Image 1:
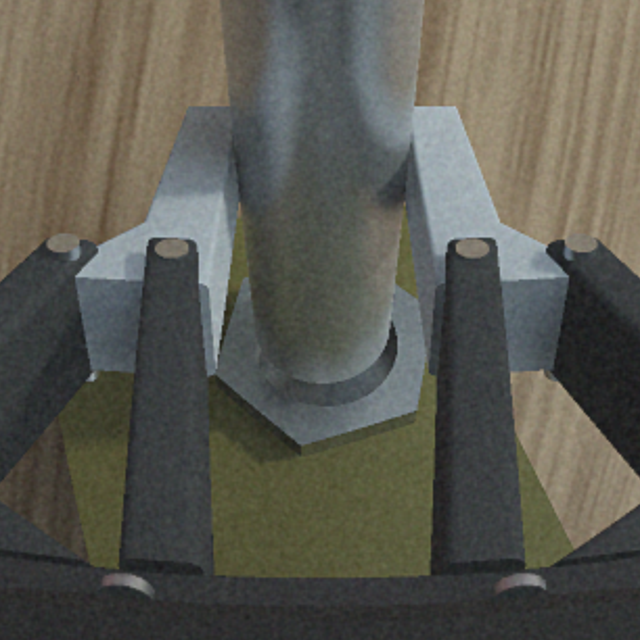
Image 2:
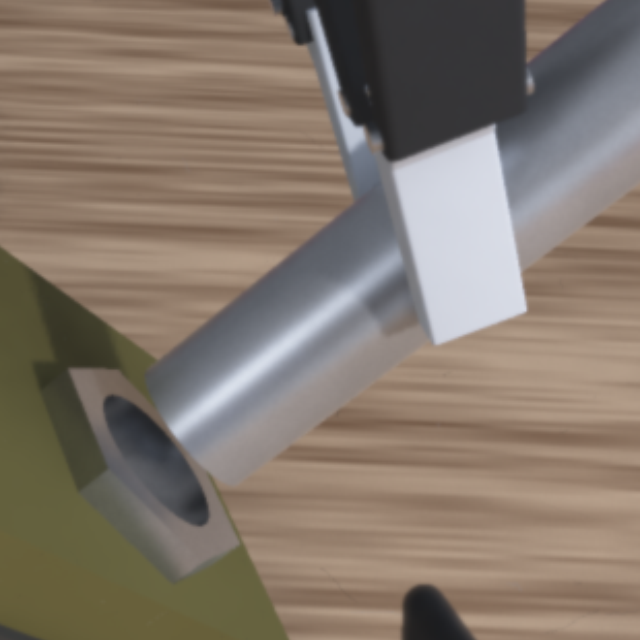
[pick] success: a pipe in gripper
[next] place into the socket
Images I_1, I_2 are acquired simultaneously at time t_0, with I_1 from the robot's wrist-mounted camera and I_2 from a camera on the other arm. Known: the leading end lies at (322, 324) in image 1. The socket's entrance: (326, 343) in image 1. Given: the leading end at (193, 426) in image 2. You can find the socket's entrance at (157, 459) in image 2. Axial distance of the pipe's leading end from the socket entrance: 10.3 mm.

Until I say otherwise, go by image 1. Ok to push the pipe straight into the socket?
Yes. It's lined up and straight, so slide it straight in.
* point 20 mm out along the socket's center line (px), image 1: (326, 301)
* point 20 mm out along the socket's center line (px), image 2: (232, 401)
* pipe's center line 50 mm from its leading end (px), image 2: (392, 271)
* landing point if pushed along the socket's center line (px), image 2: (155, 455)
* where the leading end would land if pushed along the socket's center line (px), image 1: (322, 344)
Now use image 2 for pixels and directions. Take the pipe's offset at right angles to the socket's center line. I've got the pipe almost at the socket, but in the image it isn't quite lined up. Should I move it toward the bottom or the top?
bottom
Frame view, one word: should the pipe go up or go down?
down
